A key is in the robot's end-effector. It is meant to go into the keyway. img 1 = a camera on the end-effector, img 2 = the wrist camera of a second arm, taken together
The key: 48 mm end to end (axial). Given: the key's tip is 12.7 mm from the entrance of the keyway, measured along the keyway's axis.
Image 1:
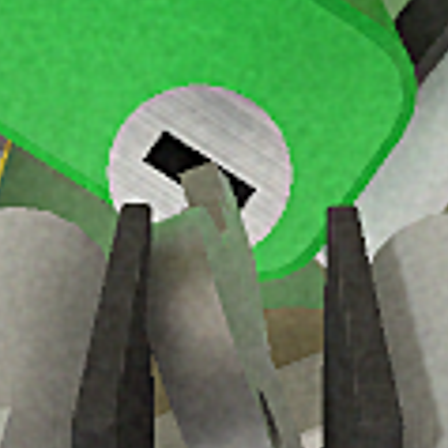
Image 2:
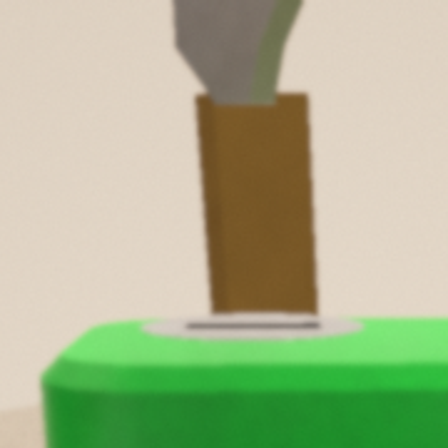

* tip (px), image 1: (215, 198)
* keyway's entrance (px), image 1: (199, 174)
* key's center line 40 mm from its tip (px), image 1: (235, 410)
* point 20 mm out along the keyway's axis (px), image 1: (194, 255)
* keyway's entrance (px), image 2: (253, 326)
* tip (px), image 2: (245, 104)
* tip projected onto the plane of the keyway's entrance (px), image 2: (250, 331)
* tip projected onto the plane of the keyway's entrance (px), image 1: (217, 151)
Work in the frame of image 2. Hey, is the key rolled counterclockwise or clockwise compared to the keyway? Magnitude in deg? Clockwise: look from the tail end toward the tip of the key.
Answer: clockwise, 35°
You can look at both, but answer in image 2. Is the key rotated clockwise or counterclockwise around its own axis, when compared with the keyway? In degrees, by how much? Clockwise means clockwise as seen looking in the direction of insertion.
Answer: clockwise, 35°
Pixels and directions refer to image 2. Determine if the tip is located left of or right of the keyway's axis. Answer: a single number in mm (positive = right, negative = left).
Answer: 0
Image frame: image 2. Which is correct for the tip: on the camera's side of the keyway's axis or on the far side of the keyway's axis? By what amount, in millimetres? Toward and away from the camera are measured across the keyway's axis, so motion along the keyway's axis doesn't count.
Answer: camera's side, 2 mm
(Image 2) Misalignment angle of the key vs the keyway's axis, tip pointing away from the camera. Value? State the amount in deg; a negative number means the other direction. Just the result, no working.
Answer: 2
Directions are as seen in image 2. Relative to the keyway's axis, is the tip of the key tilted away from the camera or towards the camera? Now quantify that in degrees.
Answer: away, 2°
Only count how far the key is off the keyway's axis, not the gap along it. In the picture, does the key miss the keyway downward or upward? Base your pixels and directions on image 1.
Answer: It misses upward in the picture.
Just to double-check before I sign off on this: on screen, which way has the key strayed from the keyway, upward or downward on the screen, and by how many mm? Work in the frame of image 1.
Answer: Upward, 2 mm
